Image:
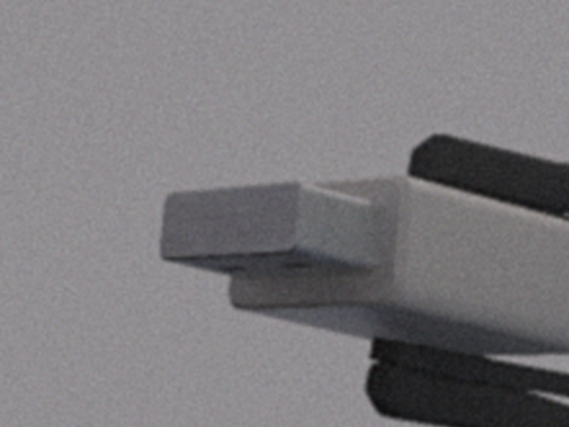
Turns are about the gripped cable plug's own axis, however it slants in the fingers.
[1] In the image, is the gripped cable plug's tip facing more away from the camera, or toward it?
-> Toward

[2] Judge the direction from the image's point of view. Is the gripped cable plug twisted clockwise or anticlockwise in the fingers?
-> Anticlockwise

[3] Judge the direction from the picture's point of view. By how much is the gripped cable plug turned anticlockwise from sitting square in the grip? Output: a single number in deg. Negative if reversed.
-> 10

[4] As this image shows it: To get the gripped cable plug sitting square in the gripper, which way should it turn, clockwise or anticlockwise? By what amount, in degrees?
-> Clockwise, 10°

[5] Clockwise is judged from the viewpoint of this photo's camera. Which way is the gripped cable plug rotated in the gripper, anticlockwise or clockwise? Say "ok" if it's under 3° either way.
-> Anticlockwise
